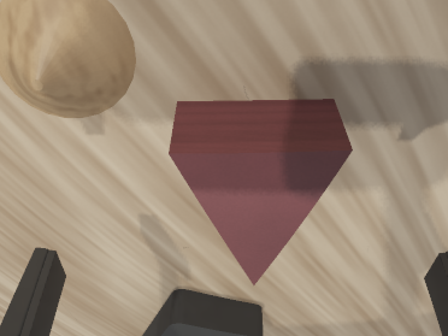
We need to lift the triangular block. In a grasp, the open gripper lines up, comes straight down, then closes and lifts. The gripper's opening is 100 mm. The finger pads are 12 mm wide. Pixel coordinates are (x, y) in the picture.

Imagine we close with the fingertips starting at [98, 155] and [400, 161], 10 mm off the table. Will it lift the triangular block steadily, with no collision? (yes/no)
yes
